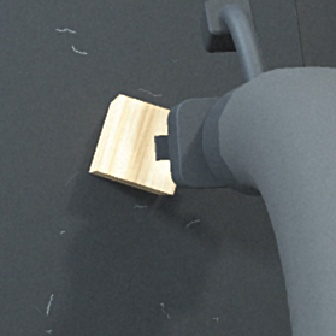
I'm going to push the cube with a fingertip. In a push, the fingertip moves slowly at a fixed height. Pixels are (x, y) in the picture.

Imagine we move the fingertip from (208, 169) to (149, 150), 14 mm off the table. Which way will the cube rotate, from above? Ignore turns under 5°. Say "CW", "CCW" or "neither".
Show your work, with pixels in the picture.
In the picture, it goes mostly left.
The center of mass is at (140, 146).
The push's line passes through the center of mass.
Pushing left, through the center of mass, slides it with almost no turn.
Answer: neither
